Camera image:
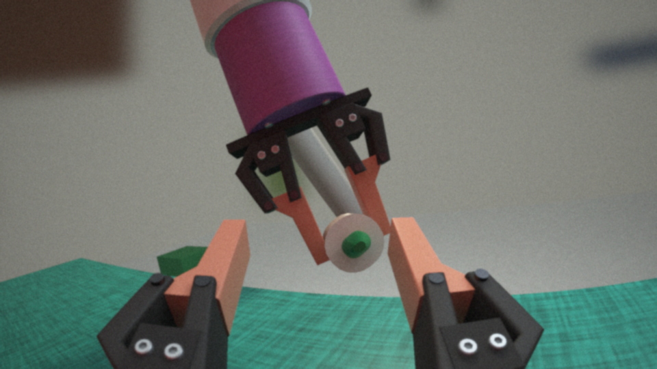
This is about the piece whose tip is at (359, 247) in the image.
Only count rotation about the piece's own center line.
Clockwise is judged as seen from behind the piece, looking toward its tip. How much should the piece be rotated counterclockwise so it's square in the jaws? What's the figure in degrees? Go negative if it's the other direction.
16.7
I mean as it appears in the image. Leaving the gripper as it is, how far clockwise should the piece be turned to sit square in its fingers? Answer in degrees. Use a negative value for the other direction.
16.7
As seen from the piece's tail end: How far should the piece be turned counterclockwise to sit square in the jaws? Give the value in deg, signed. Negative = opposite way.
16.7
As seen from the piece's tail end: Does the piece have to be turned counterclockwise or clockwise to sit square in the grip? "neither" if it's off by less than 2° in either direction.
Counterclockwise
